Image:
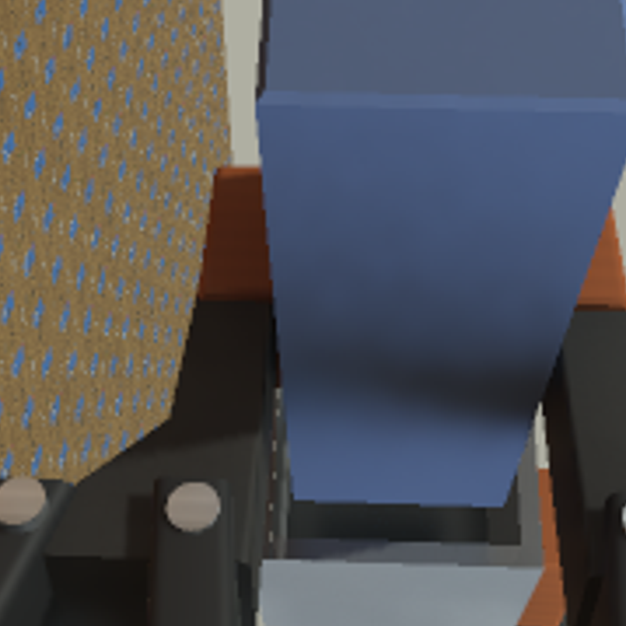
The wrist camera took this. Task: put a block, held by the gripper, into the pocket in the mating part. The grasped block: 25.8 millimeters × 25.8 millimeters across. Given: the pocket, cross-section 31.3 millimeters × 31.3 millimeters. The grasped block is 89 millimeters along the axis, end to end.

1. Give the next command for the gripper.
It's lined up and straight, so push it straight in.
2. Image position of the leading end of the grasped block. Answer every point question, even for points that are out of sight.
(397, 404)
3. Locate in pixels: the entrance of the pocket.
(396, 419)
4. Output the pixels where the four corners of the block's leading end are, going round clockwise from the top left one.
(307, 314), (488, 319), (497, 503), (299, 496)
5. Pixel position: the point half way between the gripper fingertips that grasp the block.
(407, 218)
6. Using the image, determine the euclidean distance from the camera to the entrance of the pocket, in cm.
17.3 cm
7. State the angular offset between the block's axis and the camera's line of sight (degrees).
21°
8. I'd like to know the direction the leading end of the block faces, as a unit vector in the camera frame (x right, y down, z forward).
[0.02, 0.59, 0.81]
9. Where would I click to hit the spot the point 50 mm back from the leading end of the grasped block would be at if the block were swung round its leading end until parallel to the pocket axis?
(417, 213)
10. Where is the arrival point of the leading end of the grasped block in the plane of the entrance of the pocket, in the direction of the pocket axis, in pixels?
(396, 419)
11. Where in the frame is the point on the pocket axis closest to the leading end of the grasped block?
(397, 404)
